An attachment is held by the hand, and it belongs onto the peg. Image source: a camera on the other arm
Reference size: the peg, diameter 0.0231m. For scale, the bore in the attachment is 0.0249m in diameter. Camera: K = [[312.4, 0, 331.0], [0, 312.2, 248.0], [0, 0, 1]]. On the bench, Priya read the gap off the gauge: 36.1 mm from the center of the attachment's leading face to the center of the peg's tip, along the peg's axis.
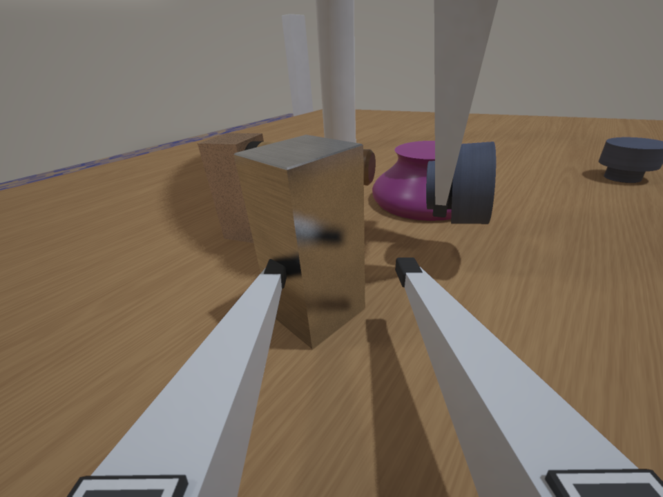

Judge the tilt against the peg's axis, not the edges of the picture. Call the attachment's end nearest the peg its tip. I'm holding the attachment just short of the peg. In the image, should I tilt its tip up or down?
Up

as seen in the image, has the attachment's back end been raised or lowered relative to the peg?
it's been raised.

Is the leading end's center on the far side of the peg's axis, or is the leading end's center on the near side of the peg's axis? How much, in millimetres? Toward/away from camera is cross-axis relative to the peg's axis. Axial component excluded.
Hard to tell from this view: somewhere between 6.0 mm to the near side and 6.0 mm to the far side. I'd look again from closer, or from another side.

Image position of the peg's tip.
(372, 167)

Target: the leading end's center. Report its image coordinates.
(427, 185)

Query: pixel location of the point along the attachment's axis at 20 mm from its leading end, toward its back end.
(462, 184)

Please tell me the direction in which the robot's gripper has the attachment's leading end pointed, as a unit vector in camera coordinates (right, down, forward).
[-0.94, -0.04, 0.35]

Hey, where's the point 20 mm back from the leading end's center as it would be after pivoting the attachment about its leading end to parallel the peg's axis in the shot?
(462, 187)

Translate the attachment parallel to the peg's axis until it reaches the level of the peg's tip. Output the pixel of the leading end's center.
(371, 182)
